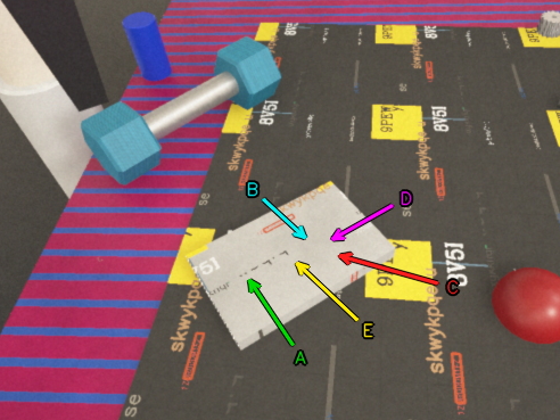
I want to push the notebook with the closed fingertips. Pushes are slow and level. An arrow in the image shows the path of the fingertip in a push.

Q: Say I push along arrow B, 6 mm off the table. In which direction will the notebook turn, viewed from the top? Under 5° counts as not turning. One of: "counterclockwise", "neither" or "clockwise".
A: clockwise
